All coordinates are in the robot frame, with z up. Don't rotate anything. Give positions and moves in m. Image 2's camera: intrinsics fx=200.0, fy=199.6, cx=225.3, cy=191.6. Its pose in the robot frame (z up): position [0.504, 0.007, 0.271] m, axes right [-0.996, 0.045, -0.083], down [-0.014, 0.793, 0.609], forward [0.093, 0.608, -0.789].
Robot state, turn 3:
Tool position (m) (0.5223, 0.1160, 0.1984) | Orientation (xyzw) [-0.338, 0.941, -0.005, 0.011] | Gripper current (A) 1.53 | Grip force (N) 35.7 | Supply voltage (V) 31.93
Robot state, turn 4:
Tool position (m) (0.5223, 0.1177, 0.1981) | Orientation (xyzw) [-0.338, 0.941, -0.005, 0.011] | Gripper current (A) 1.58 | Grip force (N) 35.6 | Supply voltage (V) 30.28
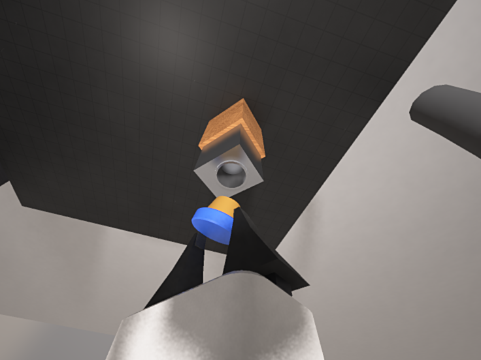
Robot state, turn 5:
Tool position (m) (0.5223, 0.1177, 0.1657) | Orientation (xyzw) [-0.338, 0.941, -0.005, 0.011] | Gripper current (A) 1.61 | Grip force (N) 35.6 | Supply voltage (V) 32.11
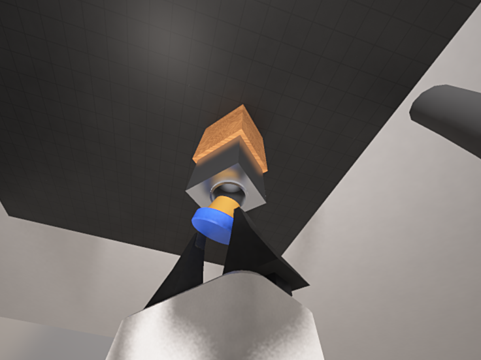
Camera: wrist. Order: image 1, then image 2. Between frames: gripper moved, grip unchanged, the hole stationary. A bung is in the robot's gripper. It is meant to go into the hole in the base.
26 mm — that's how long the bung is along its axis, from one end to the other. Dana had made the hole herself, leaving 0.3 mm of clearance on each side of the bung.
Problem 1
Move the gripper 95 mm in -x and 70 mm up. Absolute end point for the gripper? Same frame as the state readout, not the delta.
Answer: (0.4273, 0.1177, 0.2357)
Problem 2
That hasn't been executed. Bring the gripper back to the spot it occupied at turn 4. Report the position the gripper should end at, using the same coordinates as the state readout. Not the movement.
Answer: (0.5223, 0.1177, 0.1981)
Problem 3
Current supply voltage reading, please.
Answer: 32.11 V
